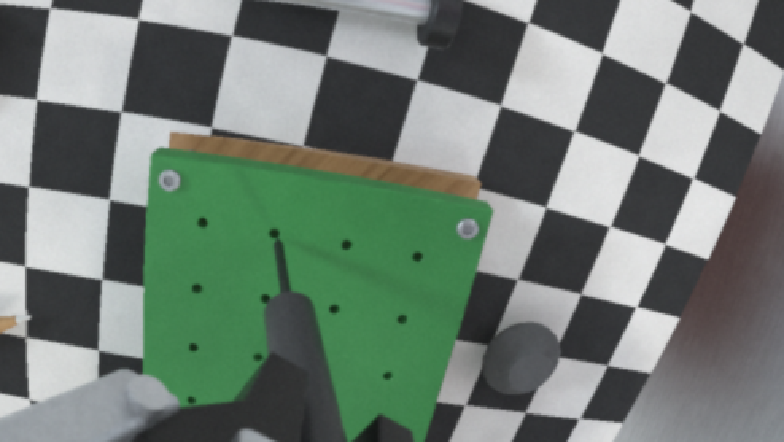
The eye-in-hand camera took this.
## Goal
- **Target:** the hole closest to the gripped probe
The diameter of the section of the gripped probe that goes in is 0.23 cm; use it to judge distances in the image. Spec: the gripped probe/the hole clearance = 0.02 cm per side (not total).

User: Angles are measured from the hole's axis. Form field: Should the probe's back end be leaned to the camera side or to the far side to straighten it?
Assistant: The back end should be leaned 3° to the camera side.

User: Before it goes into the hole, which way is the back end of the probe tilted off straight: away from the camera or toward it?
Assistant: The back end is tilted 3° away from the camera.

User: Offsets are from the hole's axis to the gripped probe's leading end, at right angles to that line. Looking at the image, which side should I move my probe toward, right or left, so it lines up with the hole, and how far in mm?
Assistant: Left, 1 mm

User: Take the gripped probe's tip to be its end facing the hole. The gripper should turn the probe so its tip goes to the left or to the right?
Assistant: So the tip goes to the right.
